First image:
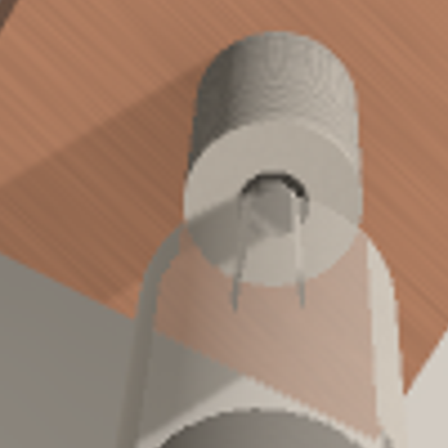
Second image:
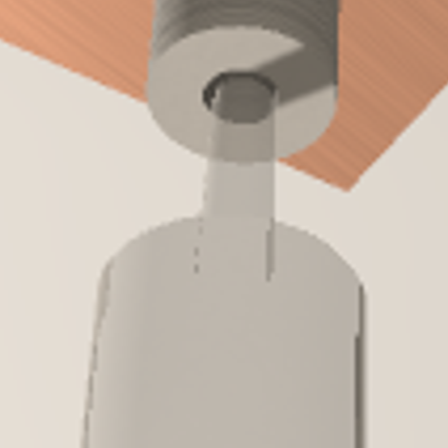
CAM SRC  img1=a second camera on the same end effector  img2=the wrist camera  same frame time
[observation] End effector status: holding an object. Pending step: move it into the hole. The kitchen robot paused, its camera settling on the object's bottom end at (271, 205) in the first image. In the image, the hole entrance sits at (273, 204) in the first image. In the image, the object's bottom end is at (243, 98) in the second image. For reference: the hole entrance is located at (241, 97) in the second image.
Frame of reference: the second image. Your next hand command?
It's lined up and straight, so slide it straight in.
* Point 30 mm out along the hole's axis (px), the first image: (268, 376)
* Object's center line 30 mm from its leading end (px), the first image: (265, 374)
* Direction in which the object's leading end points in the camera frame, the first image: [-0.04, -0.29, 0.96]
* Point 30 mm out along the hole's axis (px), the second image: (221, 411)
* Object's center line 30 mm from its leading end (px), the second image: (224, 415)
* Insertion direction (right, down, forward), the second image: [0.04, -0.76, 0.65]
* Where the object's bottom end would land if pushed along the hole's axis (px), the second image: (243, 97)
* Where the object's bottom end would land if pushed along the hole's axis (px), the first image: (271, 204)
